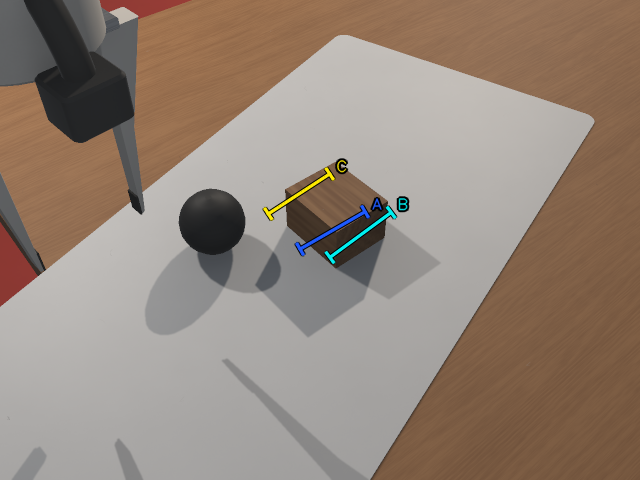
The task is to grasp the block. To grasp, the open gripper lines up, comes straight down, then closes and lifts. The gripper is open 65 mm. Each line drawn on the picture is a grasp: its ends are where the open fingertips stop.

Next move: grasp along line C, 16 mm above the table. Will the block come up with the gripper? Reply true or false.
false

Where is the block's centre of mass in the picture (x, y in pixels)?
(335, 213)
